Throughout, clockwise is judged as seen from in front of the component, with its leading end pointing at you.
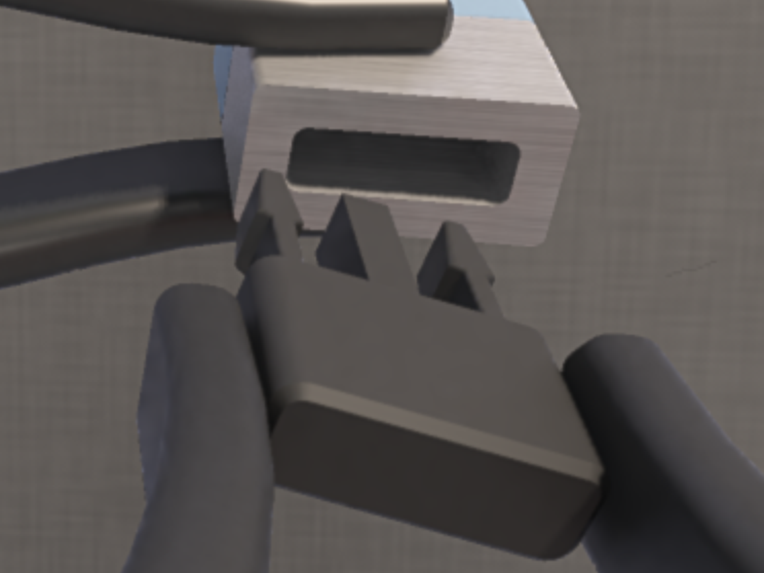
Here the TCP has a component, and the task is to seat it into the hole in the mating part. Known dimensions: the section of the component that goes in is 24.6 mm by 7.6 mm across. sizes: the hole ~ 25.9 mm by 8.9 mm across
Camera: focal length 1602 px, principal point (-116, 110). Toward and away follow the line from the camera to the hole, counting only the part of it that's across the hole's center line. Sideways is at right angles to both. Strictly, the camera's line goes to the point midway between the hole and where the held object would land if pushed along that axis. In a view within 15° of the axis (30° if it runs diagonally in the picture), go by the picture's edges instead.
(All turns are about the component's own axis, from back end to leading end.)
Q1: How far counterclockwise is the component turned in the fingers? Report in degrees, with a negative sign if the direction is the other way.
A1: 10
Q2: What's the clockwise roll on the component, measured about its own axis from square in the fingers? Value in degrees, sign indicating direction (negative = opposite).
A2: -10
